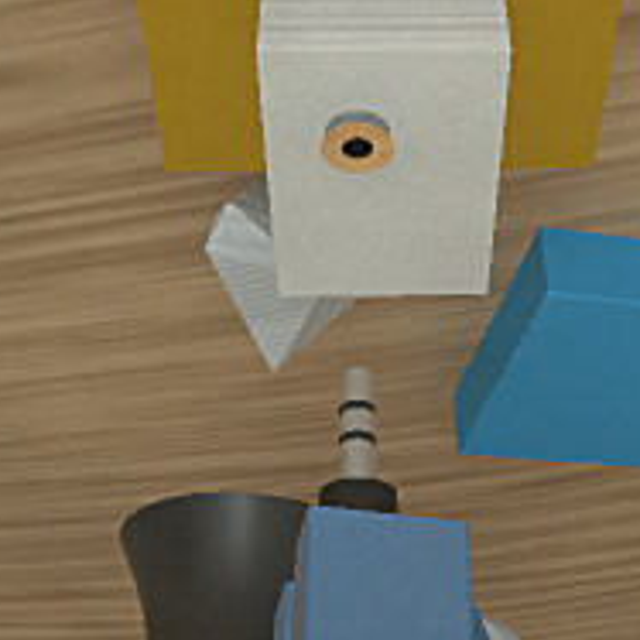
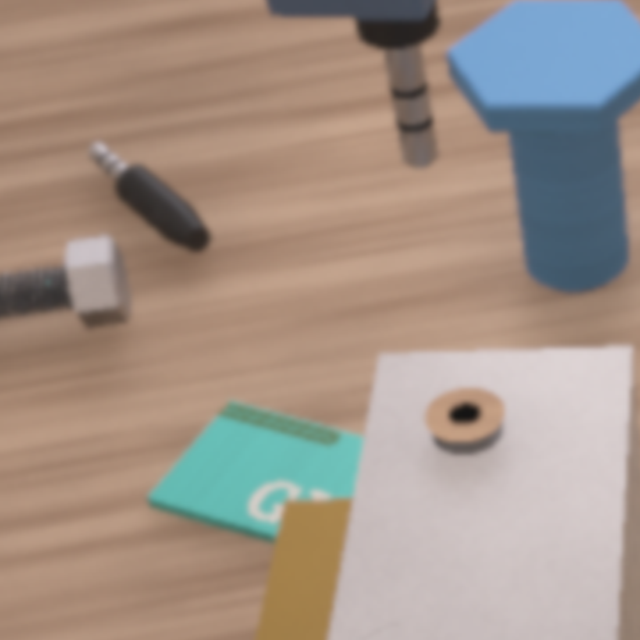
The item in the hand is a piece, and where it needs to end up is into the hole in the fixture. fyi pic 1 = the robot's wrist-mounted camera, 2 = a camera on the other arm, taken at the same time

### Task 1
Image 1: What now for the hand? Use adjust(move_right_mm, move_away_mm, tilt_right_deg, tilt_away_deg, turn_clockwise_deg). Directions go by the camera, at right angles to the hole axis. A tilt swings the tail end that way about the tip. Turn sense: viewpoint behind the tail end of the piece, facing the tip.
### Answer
adjust(0.1, 0.1, 0, 0, 0)
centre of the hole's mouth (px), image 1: (357, 148)
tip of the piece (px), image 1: (357, 373)
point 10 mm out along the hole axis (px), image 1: (357, 213)
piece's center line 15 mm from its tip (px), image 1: (357, 504)
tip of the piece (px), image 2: (421, 161)
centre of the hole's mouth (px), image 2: (464, 414)
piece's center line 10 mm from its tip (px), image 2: (405, 67)
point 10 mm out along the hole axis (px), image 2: (452, 339)
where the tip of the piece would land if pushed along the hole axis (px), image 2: (464, 413)
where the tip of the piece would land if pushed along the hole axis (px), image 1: (356, 147)
